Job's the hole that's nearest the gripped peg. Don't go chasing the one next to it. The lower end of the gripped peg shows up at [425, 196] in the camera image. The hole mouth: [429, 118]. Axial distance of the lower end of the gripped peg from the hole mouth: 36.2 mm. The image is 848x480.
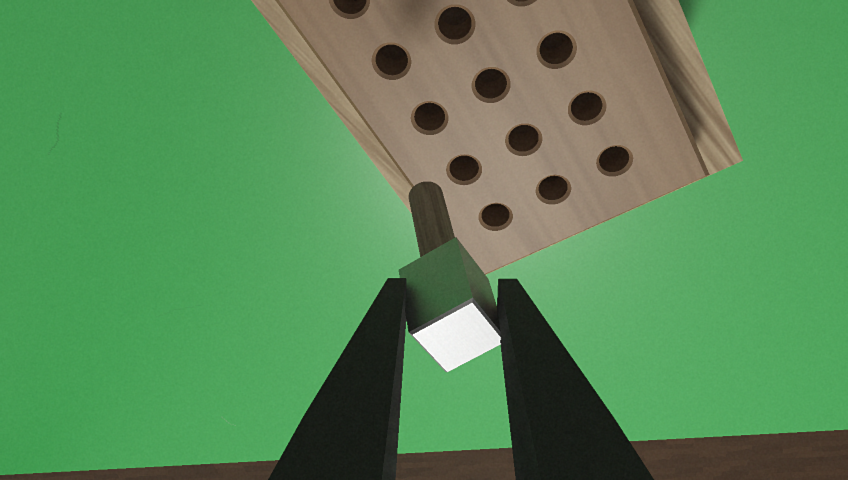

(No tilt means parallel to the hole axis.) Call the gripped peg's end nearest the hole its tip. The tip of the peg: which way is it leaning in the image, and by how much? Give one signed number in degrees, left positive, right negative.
9°
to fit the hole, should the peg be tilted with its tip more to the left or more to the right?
right
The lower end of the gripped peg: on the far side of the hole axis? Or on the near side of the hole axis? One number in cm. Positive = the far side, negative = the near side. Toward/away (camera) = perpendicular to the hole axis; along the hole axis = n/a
-0.01
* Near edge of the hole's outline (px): [430, 104]
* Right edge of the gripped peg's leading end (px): [442, 195]
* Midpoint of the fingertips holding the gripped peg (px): [451, 293]
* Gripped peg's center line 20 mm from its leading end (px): [439, 252]
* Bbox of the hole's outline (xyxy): [414, 104, 444, 132]
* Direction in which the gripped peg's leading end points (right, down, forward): [-0.14, -0.60, 0.79]
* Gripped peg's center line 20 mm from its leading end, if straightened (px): [423, 253]
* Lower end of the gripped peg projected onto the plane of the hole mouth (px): [429, 117]
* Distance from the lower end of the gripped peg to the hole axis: 0.01 cm
